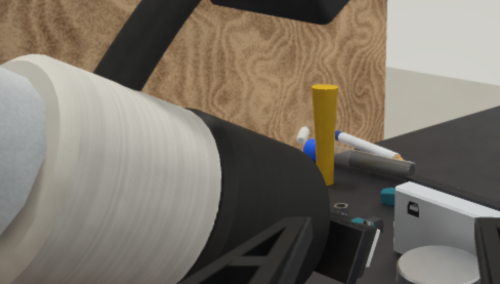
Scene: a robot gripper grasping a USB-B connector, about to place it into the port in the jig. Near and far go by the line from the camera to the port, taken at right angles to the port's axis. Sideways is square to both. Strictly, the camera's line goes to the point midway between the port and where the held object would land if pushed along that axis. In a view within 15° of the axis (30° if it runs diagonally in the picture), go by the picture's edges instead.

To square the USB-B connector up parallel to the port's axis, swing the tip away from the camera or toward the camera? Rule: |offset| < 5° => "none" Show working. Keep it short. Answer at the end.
If it were straight, the USB-B connector would be seen about 49° from end-on
It's seen about 37° from end-on
Its tail end leans 49 - 37 = 12° toward the camera, so its tip points away from the camera
Answer: Toward
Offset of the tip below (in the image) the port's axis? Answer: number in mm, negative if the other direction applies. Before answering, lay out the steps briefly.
Tip at [377, 223], port at [413, 209]
Gap along the axis ≈ 29.5 mm
Pushed straight in, it lands at [413, 209]
Its miss has a component of 0.1 px down in the image
Scale that way ≈ 1.72 px/mm
Offset = 0.1 / 1.72 = 0.1 mm
Answer: 0.1
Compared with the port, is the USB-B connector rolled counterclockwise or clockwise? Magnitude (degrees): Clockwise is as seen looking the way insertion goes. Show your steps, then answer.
Across its tip, its midline runs from [377, 230] to [378, 217]
Matched to the port, that would run from [377, 230] to [378, 217]
So it's rolled about 0°
Answer: 0°
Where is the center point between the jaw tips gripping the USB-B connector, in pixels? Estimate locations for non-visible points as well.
[352, 241]
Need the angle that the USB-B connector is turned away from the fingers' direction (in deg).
21
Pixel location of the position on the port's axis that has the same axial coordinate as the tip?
[377, 223]
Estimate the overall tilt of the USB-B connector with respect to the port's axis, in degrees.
12
